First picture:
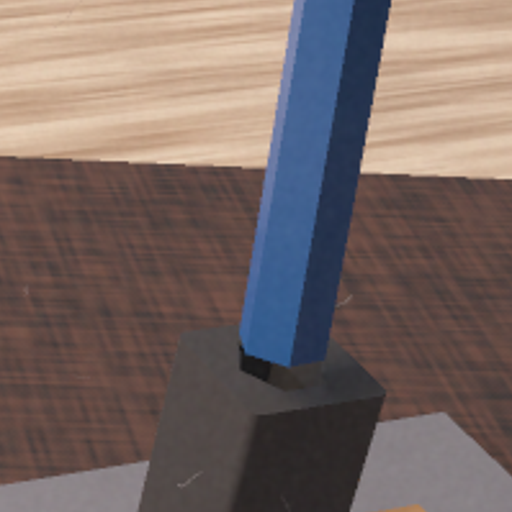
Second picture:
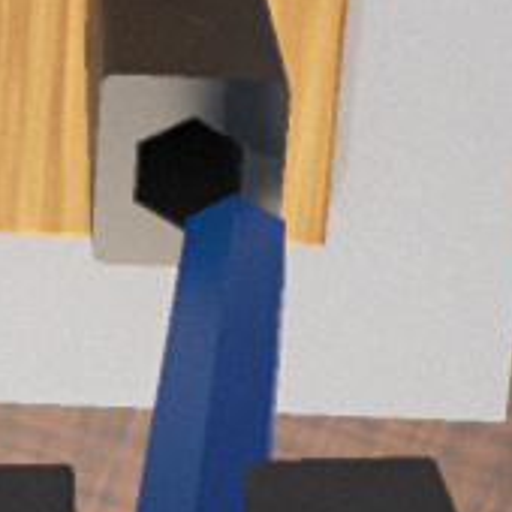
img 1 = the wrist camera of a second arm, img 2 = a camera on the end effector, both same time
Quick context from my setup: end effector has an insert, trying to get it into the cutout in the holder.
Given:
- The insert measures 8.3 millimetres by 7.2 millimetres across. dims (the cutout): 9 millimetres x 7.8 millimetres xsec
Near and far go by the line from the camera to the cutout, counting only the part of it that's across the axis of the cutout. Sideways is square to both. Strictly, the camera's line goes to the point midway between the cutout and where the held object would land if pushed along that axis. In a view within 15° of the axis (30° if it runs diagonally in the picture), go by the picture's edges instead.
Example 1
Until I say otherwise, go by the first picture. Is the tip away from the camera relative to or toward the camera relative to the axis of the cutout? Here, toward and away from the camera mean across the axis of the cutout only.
Toward
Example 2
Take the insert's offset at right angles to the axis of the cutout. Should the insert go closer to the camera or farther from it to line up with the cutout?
Farther
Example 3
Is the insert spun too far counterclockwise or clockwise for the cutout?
Counterclockwise
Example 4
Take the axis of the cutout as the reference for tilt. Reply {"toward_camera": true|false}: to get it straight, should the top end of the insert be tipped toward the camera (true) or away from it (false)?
{"toward_camera": true}
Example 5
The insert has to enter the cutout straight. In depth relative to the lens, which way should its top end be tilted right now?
Toward the lens
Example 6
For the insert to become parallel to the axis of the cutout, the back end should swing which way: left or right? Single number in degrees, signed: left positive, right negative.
-5
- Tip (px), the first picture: [281, 346]
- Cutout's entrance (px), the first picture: [281, 363]
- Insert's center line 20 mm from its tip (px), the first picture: [316, 147]
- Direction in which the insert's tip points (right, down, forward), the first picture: [-0.04, 0.91, 0.41]
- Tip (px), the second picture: [236, 246]
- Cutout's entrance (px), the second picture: [190, 174]
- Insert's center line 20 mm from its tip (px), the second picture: [220, 376]
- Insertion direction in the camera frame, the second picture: [-0.02, -0.31, 0.95]
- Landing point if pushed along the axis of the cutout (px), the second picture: [232, 218]
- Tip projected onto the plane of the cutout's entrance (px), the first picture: [270, 387]
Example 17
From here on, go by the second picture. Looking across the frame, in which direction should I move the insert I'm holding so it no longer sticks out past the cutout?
To the left.
